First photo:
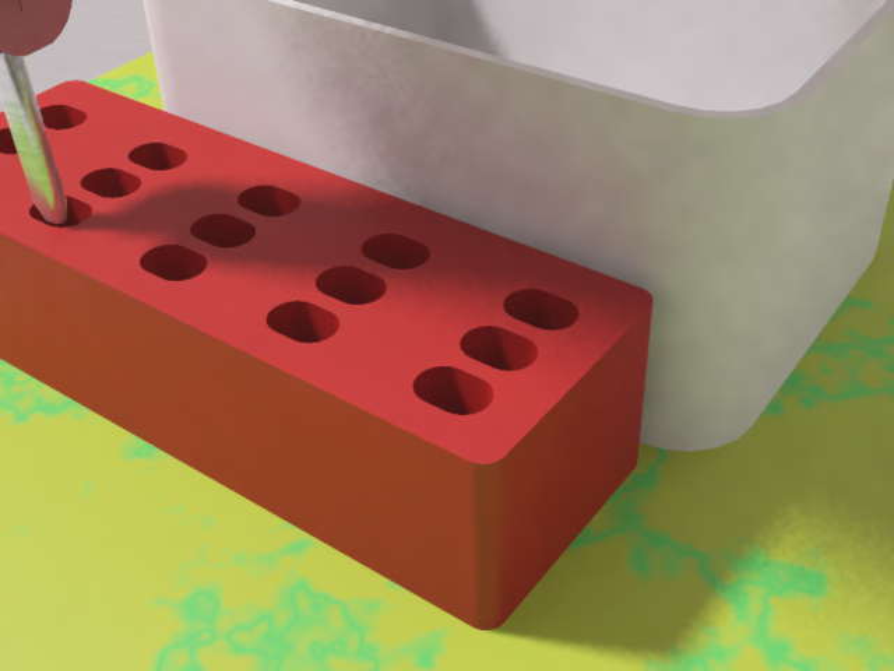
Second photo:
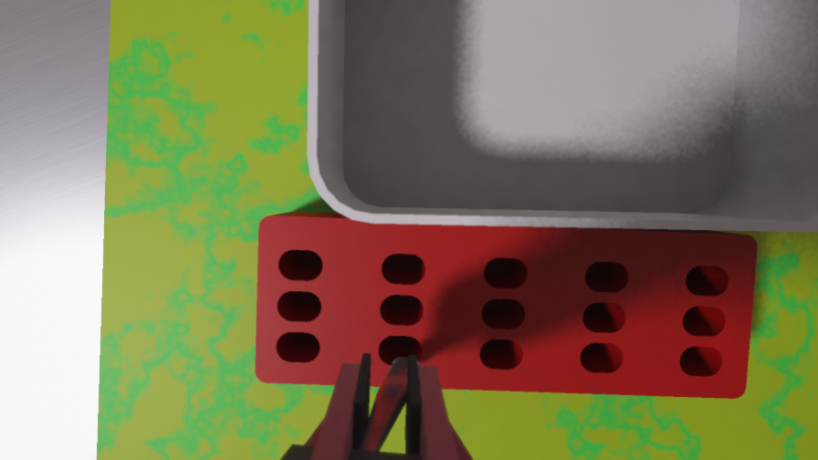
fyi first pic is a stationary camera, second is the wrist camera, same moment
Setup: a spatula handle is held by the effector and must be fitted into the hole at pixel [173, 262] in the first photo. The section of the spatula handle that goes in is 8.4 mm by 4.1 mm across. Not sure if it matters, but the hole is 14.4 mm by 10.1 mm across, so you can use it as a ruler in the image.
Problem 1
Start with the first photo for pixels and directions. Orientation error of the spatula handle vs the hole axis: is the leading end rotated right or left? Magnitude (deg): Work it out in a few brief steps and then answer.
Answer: Leading end at (55, 219)
30 mm back along its center line: (12, 79)
If it were straight, that would be at (19, 85)
The difference has a component of 6.1 px left
At about 5.51 px/mm, that's 6.1 / 5.51 = 1.1 mm
Its rear end leans asin(1.1 / 30) = 2° that way, so its leading end points right
Final answer: right, 2 degrees
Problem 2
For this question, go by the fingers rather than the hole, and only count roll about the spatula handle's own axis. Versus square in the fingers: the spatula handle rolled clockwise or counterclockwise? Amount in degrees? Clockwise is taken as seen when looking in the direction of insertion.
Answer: 0 degrees
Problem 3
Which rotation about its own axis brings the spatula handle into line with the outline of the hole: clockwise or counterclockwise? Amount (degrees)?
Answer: 0 degrees
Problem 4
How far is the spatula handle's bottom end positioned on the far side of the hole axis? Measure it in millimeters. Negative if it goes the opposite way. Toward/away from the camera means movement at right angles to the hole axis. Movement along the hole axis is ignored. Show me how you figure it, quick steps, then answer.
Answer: The first photo: leading end at (55, 219), hole at (173, 262)
The second photo: leading end at (407, 361), hole at (501, 354)
Let g be the gap along the axis, d the offset away from the first photo's camera, and s the offset to the right in the first photo
s ≈ -20.1 mm
In the first photo it looks 12.9 mm out along the axis: 0.84 g + 0.55 d + 0.03 s = 12.9
In the second photo it looks -14.4 mm out along the axis: 0.32 g - 0.89 d - 0.33 s = -14.4
Solving: g = 0.5 mm, d = 23.8 mm
Final answer: 23.8
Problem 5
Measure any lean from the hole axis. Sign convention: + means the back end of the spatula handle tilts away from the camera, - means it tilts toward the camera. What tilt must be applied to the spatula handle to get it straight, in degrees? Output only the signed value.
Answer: -7
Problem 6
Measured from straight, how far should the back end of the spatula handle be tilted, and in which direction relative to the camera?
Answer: 7°, toward the camera
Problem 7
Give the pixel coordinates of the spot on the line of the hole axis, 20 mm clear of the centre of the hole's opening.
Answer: (154, 172)
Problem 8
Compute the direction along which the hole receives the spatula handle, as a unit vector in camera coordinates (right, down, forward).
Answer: [0.03, 0.79, 0.62]
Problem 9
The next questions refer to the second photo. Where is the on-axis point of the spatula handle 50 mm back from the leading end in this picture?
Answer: (385, 411)
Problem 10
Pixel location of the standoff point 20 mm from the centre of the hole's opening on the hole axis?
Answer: (513, 373)
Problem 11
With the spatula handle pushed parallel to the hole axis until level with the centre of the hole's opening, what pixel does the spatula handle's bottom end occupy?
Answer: (407, 360)
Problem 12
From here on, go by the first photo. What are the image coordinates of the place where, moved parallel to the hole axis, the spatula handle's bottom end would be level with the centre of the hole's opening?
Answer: (56, 221)
